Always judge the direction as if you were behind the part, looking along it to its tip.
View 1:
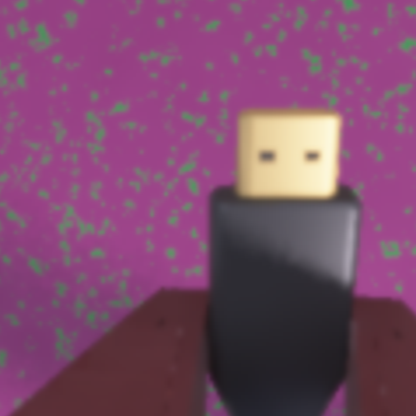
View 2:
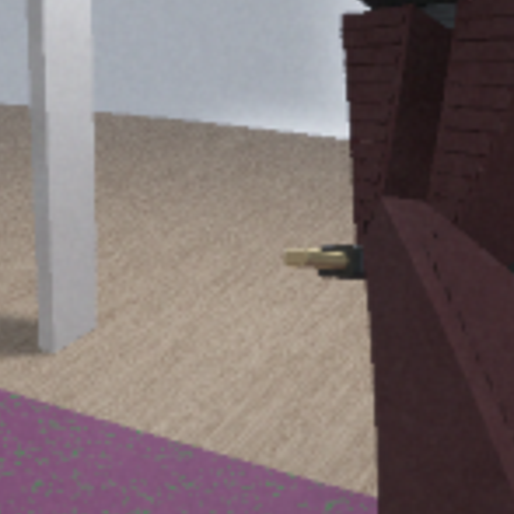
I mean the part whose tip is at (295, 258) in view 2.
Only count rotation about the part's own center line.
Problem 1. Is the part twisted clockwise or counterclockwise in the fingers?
clockwise
